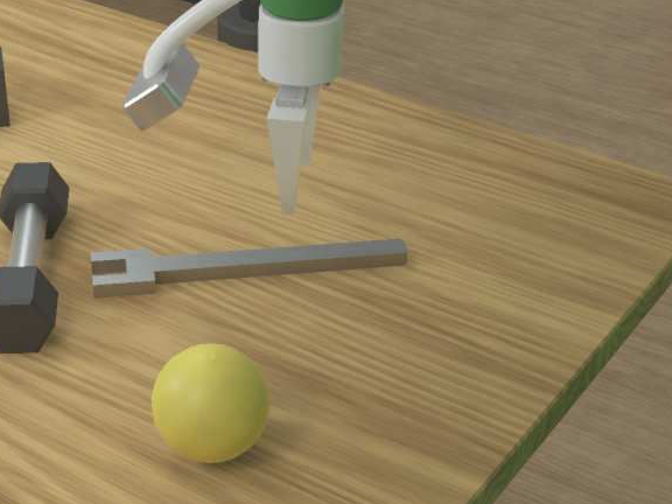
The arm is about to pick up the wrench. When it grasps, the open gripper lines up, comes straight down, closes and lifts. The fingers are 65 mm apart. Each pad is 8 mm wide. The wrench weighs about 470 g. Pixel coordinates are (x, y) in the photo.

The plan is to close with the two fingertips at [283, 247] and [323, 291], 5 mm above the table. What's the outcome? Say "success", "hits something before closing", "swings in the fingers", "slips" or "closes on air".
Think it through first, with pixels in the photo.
Way in: clear.
The fingers overlap it by 7 mm from their tips.
Width at the pads: 24 mm
Once gripped, the pads press on it about 20° from head-on.
Weight: about 470 g
Center of mass: [235, 264], 45 mm horizontally from the middle of where it's gripped
That's more twist than the pads can resist.
Answer: swings in the fingers
